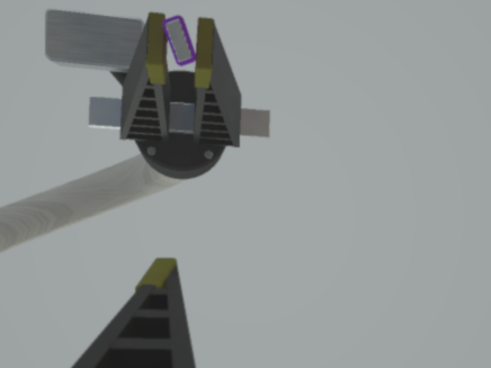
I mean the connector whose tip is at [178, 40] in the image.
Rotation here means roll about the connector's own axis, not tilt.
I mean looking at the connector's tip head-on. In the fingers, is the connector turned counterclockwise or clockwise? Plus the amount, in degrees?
23.2° counterclockwise
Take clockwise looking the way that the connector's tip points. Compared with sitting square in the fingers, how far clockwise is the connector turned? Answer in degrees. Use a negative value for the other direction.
23.2
